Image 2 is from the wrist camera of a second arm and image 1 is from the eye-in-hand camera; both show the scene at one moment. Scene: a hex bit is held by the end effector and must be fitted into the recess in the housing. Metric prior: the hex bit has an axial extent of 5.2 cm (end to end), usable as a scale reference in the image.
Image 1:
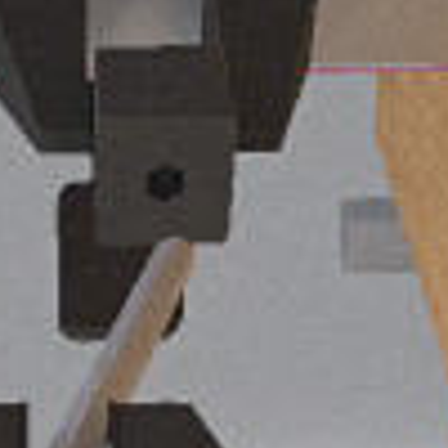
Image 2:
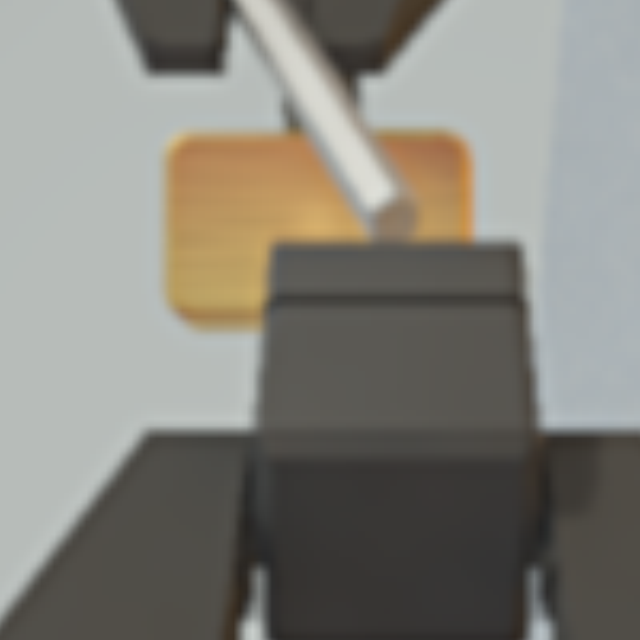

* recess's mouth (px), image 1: x=165, y=182
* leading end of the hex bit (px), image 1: x=177, y=253
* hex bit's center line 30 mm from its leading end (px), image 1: x=109, y=388
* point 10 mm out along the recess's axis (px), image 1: x=169, y=219
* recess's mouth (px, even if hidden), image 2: x=396, y=349
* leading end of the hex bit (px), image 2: x=395, y=221
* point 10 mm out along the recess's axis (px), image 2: x=396, y=277
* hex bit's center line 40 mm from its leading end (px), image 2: x=276, y=34
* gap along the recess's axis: 24.0 mm
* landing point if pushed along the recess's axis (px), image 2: x=395, y=386
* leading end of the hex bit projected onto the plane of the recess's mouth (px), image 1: x=165, y=160
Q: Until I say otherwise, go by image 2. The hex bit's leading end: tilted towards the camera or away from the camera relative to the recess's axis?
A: towards
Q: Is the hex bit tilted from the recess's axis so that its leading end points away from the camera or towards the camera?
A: towards
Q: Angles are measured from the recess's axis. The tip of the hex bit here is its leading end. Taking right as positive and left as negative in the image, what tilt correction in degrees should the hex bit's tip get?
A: -17°
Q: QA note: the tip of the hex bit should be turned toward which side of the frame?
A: Left
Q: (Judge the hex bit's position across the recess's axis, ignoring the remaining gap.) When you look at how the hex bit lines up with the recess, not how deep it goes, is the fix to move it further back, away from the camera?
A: No
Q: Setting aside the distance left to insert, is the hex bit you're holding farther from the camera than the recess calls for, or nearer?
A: Farther
